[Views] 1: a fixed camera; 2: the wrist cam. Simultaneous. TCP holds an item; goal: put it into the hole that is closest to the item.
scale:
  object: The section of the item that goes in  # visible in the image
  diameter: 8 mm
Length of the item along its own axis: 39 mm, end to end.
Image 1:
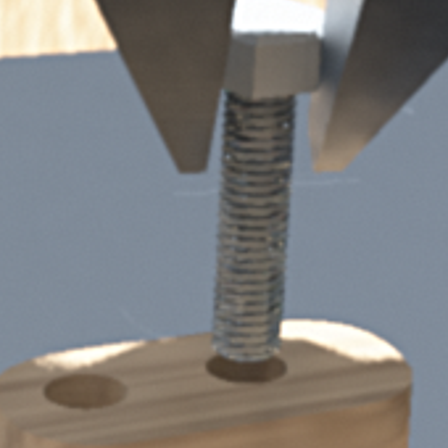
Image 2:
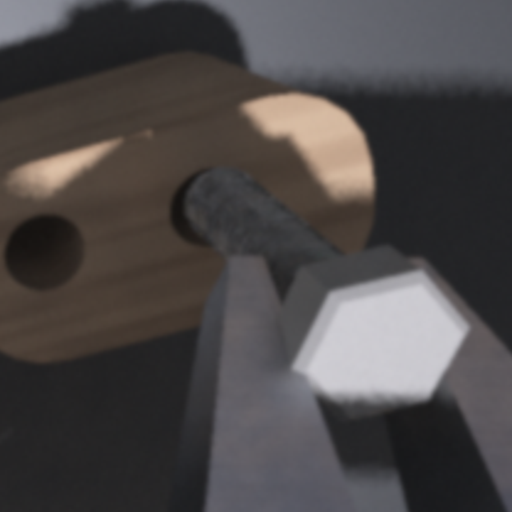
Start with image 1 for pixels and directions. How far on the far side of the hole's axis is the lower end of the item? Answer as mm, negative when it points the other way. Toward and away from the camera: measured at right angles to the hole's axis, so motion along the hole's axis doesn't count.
+1.4
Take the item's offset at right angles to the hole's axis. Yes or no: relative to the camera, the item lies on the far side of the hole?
Yes
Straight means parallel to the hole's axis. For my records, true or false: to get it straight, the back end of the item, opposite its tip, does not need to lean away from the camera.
False
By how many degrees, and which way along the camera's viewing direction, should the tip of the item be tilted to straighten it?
5° toward the camera
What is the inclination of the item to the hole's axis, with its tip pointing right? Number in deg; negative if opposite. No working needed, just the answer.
-1
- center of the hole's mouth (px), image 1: (246, 367)
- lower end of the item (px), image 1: (246, 346)
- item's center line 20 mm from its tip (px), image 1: (255, 181)
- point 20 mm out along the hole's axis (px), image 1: (252, 196)
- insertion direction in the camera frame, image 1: [-0.03, 0.92, 0.39]
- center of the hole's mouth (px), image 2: (210, 207)
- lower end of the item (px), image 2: (219, 199)
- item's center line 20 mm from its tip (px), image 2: (292, 267)
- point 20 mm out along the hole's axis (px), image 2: (282, 259)
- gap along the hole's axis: 1.9 mm
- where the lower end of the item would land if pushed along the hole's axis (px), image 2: (213, 195)
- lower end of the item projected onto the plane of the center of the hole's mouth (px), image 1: (245, 361)
